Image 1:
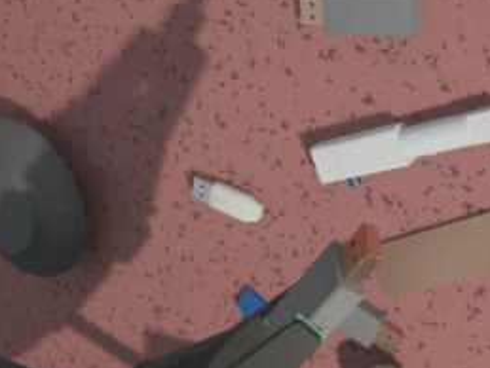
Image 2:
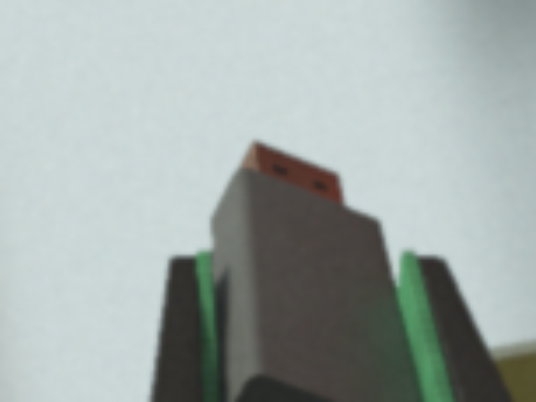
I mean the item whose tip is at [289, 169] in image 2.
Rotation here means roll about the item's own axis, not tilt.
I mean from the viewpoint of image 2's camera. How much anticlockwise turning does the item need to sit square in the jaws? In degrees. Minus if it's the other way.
23.3

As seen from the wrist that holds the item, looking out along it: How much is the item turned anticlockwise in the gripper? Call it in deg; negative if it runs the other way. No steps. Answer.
-23.3

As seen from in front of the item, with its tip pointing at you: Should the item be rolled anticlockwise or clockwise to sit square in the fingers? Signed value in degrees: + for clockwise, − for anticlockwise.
23.3

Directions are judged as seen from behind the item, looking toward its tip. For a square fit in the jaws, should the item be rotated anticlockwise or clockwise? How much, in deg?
23.3° anticlockwise
